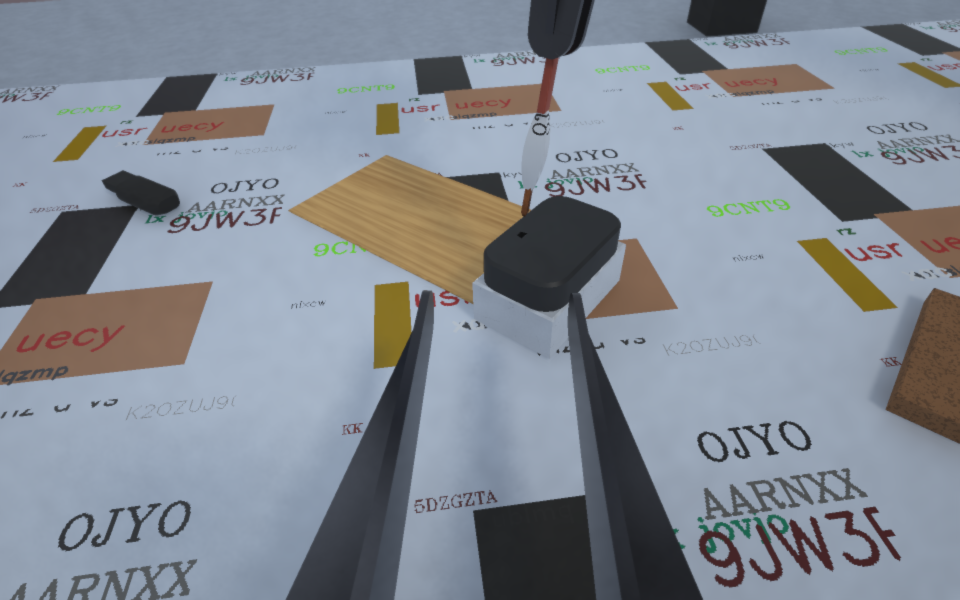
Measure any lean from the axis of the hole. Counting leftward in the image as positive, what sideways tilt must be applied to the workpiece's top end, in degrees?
7°
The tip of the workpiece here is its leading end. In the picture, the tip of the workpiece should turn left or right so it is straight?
right
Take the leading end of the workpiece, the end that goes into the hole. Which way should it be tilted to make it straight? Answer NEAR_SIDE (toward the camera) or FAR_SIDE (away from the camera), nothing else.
FAR_SIDE
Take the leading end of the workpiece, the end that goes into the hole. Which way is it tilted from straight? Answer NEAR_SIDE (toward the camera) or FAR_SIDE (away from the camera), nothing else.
NEAR_SIDE
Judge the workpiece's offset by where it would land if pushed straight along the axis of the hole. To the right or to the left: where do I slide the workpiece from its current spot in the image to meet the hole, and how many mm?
To the left, 0.7 mm
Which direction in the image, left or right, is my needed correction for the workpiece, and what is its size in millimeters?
Left, 0.7 mm
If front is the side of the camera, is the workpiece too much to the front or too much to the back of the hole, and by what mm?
Too much to the front, 1.3 mm.
